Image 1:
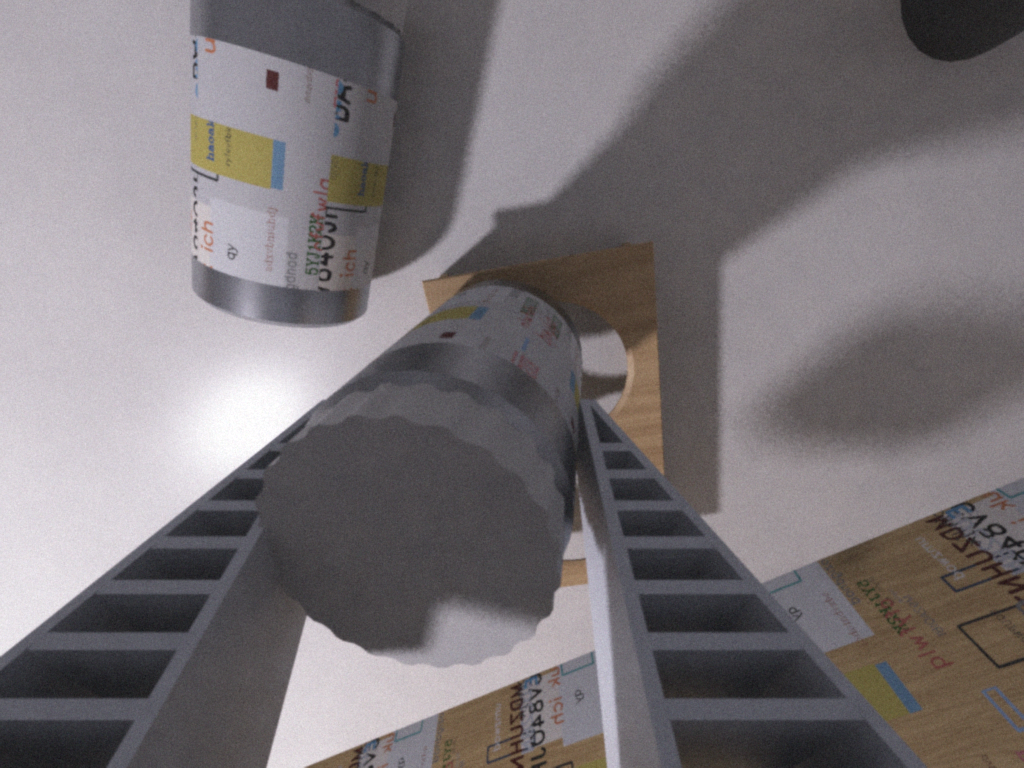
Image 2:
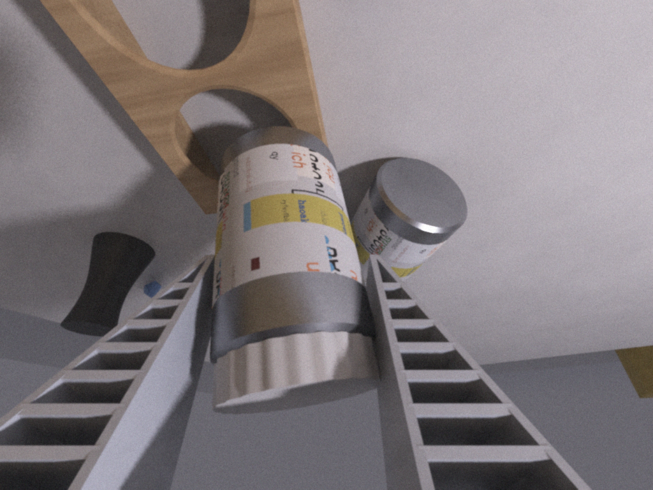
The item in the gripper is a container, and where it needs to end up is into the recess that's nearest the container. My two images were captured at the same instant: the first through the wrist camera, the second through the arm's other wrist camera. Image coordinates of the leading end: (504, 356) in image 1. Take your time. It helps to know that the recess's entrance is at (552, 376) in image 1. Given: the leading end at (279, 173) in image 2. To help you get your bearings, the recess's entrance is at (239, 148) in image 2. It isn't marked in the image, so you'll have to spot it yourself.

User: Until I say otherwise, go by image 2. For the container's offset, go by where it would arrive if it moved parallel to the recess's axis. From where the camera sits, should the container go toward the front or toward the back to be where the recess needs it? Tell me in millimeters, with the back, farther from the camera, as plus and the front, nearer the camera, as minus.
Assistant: -4.0 mm

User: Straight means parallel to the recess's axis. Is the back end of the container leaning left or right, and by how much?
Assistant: Right, 9°

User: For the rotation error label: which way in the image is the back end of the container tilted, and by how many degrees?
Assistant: Right, 9°
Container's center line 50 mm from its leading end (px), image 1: (471, 420)
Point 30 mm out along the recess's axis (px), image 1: (560, 413)
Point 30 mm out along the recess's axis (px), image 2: (227, 196)
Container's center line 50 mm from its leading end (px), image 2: (288, 261)
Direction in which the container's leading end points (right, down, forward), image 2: [-0.15, -0.83, 0.54]
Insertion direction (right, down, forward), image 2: [0.00, -0.83, 0.56]
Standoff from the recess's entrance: 5.4 mm
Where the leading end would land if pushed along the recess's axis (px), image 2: (280, 165)
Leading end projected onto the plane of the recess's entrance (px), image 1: (504, 350)

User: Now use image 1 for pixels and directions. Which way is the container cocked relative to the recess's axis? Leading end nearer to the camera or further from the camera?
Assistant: Further

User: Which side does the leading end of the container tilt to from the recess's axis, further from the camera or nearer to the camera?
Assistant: Further

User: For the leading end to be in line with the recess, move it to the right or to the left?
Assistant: Right

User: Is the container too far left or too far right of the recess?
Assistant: left
